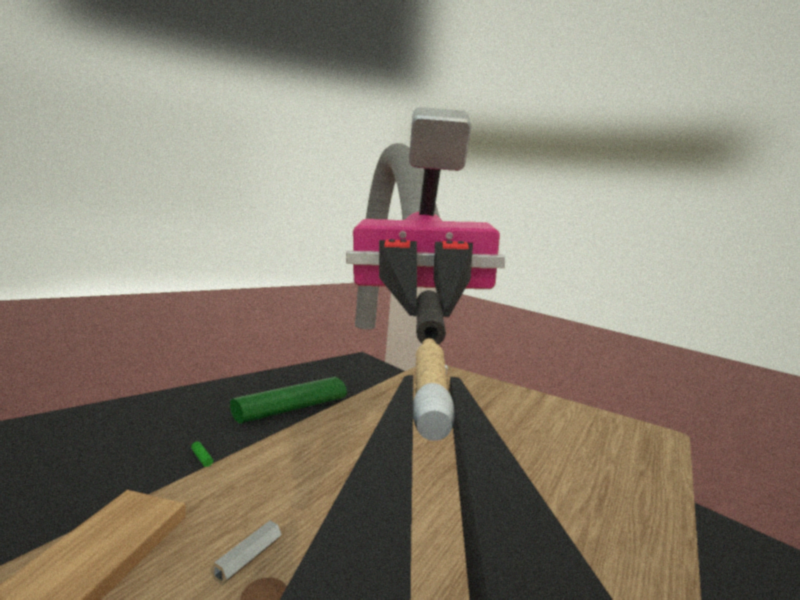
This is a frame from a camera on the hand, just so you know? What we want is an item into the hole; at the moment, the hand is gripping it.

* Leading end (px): (429, 344)
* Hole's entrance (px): (431, 333)
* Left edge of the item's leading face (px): (422, 345)
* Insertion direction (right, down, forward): [0.04, -0.30, 0.95]
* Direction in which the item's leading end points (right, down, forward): [0.04, -0.31, 0.95]
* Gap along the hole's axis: 10.2 mm
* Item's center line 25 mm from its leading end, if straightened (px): (430, 373)
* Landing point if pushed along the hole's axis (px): (428, 335)
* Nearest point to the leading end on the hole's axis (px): (431, 342)
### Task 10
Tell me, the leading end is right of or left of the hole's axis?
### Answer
Left
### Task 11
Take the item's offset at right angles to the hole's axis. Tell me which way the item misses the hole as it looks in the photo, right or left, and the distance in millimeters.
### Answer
Left, 1.2 millimeters
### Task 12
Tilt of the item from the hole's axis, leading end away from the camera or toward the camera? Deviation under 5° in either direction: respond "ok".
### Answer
ok
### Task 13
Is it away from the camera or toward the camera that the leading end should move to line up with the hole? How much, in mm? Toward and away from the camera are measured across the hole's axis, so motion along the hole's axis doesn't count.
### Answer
0.8 mm toward
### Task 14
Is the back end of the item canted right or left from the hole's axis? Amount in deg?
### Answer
0°
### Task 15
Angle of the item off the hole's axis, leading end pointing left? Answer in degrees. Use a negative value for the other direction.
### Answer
0
